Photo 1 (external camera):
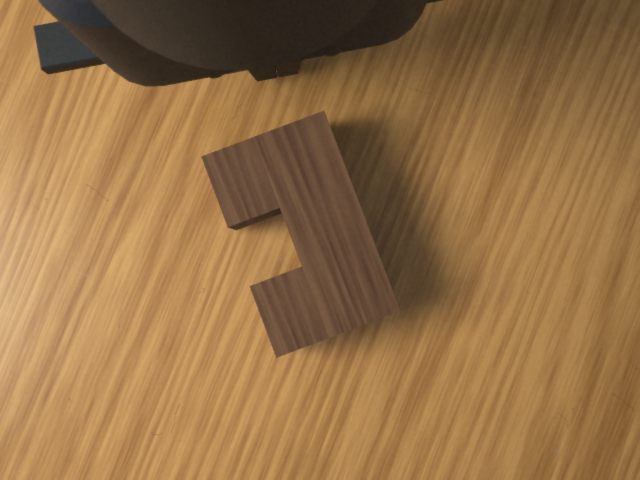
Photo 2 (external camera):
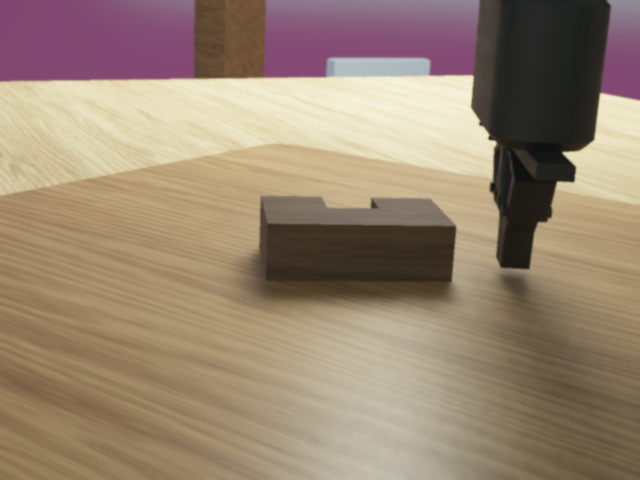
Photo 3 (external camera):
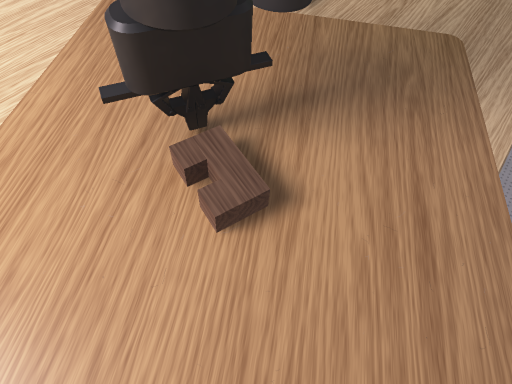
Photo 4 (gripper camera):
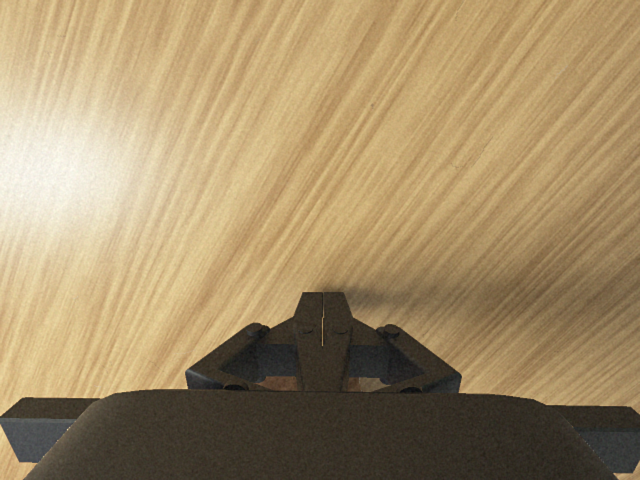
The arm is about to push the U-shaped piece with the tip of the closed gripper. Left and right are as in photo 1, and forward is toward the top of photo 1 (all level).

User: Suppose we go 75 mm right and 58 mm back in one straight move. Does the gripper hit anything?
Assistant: Yes
